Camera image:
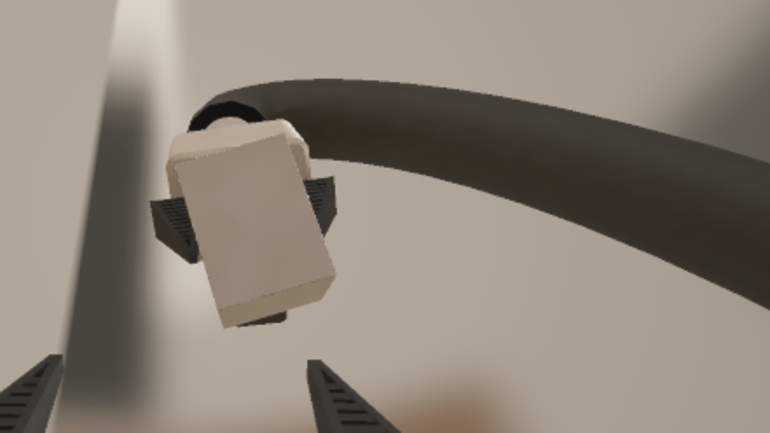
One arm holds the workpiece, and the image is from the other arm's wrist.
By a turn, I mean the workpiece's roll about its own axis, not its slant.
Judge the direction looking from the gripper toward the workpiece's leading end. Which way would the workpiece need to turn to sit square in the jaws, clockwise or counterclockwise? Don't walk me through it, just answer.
Counterclockwise
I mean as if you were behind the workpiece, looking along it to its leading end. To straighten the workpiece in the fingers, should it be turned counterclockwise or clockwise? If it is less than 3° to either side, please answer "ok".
Counterclockwise
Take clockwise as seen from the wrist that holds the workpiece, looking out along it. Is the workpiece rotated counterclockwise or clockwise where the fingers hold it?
Clockwise
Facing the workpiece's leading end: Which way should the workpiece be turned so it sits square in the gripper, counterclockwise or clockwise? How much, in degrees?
Clockwise, 9°
